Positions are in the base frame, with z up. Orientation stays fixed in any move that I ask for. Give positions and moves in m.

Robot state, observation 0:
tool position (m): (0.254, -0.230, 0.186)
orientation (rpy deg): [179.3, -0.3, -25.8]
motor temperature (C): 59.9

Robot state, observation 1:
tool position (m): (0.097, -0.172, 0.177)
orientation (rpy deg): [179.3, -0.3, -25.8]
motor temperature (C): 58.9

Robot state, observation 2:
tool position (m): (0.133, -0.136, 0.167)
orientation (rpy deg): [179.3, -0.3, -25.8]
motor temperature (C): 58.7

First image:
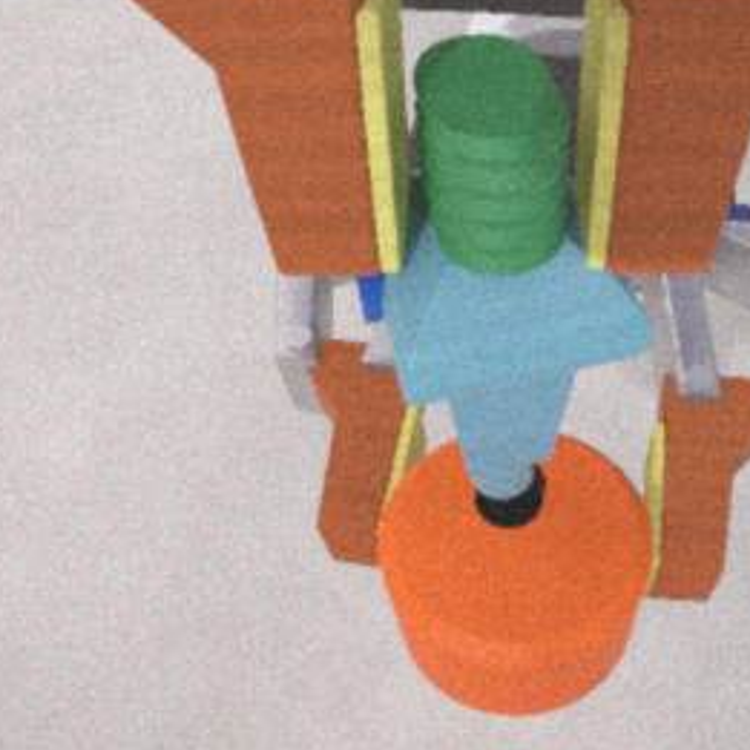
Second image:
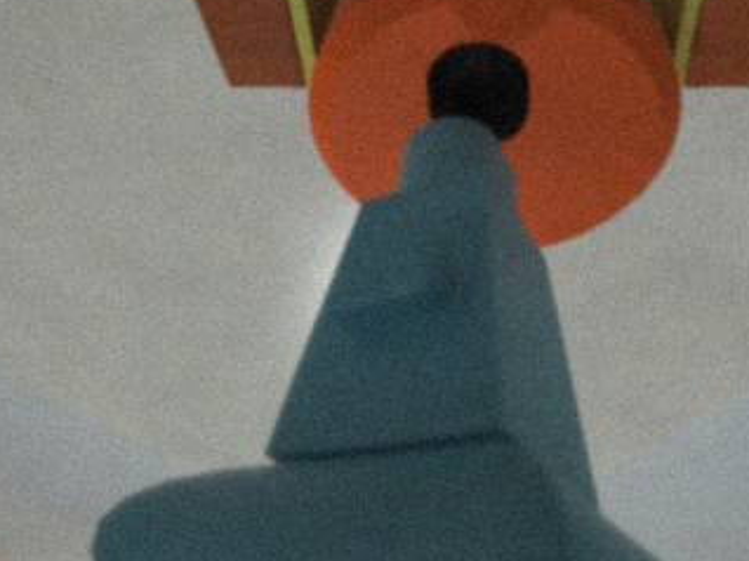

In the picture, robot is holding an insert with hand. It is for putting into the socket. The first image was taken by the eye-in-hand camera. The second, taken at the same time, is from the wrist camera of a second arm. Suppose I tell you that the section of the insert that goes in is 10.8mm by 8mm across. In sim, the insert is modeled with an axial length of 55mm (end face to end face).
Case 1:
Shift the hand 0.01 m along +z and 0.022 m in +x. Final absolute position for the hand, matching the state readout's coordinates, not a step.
(0.155, -0.136, 0.177)
